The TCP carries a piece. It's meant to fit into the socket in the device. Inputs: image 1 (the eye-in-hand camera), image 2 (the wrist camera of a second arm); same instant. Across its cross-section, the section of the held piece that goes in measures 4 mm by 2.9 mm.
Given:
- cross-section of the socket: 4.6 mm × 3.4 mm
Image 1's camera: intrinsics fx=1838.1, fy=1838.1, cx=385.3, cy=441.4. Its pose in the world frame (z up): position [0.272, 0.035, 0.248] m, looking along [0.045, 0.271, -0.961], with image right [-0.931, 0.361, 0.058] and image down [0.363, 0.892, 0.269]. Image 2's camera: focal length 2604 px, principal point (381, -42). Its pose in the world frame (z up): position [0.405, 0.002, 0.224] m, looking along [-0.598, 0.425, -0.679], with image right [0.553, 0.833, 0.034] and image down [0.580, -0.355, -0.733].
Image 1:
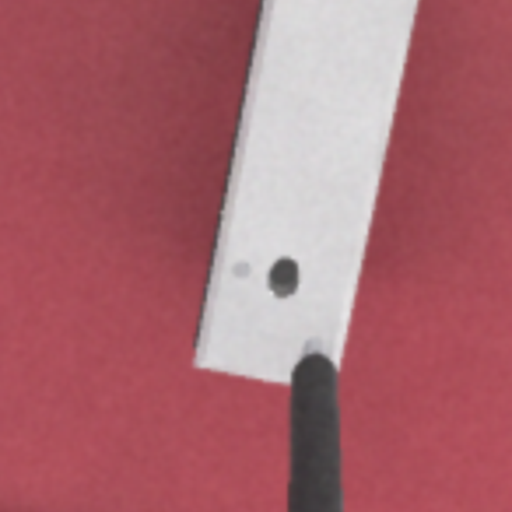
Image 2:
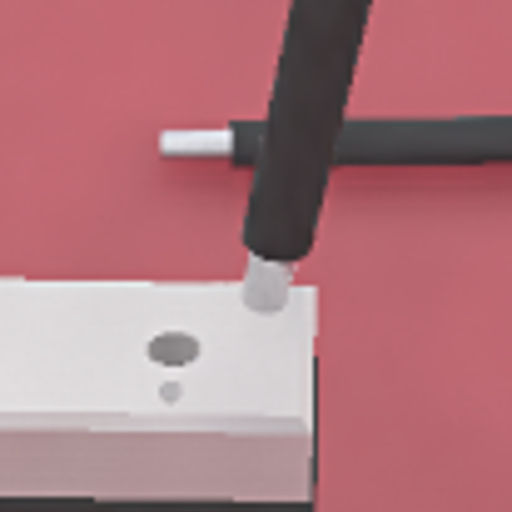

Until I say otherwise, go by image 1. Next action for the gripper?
Swing the piece's rear end 8° toward the top of the picture, pivoting on its leading end. Shift the piece 3.1 mm to the left and 8.1 mm toward the top of the picture. Then slide it straight in.
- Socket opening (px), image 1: (284, 278)
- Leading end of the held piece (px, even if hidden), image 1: (313, 352)
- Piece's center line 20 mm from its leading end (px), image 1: (314, 425)
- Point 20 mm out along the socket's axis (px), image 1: (285, 315)
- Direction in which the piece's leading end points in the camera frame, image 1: [-0.04, -0.41, 0.91]
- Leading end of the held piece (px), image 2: (262, 302)
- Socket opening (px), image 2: (173, 348)
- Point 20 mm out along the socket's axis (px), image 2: (168, 185)
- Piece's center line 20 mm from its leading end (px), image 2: (300, 138)
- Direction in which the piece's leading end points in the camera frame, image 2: [-0.18, 0.73, 0.66]
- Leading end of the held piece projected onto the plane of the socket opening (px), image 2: (262, 305)
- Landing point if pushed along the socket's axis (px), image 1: (313, 351)
